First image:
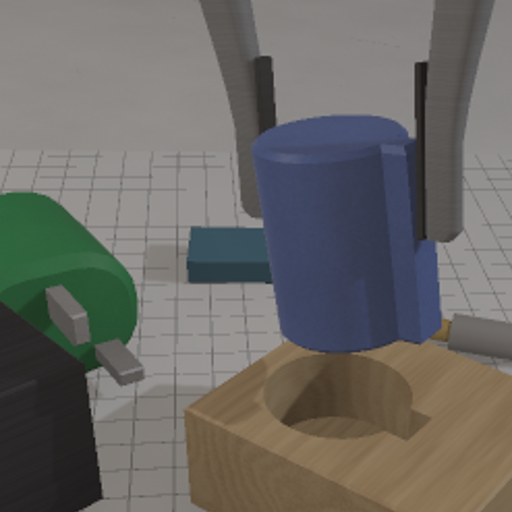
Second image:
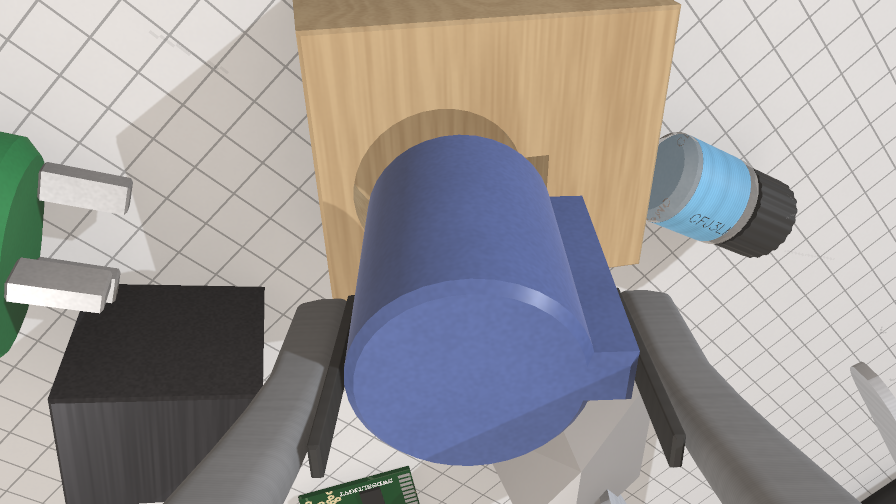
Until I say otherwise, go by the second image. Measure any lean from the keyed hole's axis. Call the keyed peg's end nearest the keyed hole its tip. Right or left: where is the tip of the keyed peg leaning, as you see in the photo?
right

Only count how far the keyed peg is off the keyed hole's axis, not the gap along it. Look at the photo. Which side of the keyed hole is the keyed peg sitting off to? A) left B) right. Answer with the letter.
B

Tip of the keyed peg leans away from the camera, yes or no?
Yes

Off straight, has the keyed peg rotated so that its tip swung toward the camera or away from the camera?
Away from the camera

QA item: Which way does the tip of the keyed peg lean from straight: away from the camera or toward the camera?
The tip leans 4° away from the camera.

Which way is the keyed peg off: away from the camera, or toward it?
toward
